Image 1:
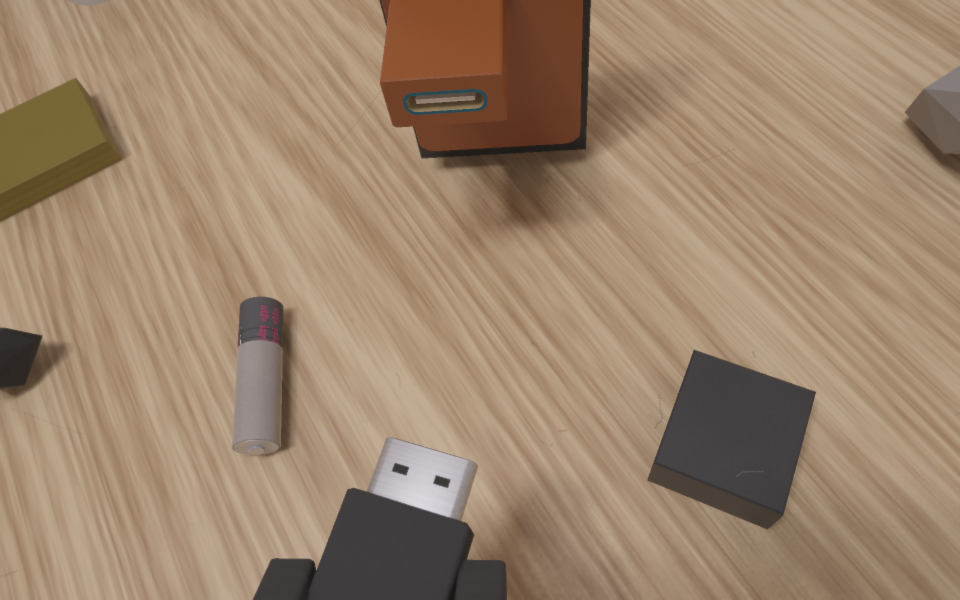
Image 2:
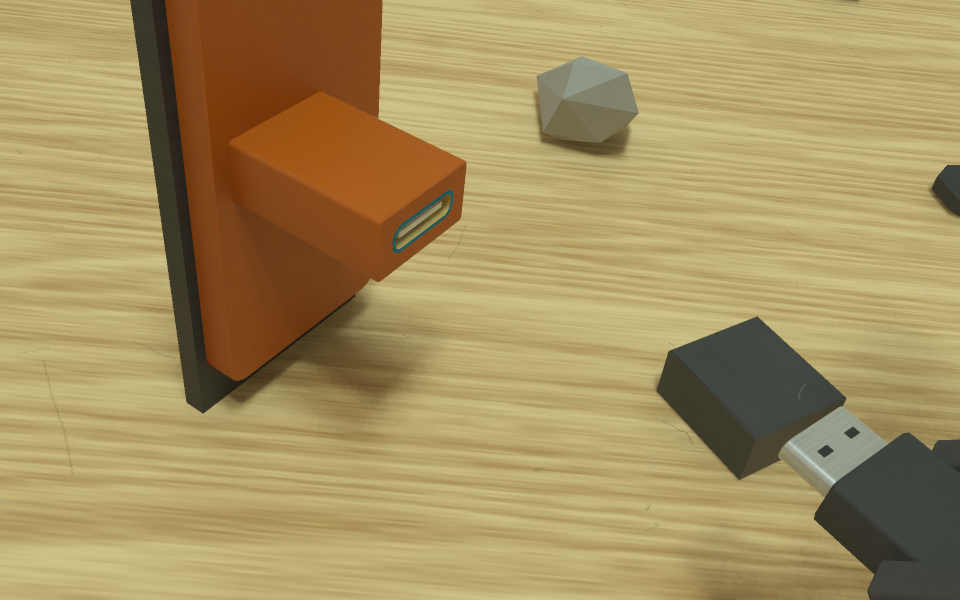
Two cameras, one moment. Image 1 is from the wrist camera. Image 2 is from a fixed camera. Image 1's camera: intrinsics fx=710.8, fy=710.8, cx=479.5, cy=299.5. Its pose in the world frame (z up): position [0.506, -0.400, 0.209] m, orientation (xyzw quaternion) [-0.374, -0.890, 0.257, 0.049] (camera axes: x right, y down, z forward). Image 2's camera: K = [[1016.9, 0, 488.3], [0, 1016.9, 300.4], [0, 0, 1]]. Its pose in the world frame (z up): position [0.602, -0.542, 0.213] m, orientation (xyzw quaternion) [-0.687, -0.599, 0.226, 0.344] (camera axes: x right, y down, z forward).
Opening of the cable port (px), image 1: (445, 102)
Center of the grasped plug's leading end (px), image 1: (432, 451)
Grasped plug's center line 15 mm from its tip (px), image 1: (406, 528)
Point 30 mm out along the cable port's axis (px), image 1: (439, 196)
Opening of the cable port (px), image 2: (423, 221)
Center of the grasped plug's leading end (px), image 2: (810, 430)
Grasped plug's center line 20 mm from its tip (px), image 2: (899, 506)
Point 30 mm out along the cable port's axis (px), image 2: (540, 281)
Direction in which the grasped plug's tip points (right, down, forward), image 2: [-0.62, -0.60, 0.51]
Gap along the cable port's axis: 89.9 mm
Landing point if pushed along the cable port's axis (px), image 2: (425, 229)
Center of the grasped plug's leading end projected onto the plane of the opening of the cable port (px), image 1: (450, 110)

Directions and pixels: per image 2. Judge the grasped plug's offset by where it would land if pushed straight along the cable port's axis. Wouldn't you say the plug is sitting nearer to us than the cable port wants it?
No

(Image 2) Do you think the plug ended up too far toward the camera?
No

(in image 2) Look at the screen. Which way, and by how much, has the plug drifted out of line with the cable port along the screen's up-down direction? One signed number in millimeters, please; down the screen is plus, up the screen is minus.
+1.5 mm

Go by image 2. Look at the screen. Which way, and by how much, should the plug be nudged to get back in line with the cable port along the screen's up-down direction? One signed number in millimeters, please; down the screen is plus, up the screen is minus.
-1.5 mm

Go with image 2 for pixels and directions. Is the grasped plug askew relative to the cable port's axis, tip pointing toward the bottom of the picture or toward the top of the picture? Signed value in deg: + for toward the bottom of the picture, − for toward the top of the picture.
-13

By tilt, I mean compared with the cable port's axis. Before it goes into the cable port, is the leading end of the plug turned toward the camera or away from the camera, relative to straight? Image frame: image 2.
away

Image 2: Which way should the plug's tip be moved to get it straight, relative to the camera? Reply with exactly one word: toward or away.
toward
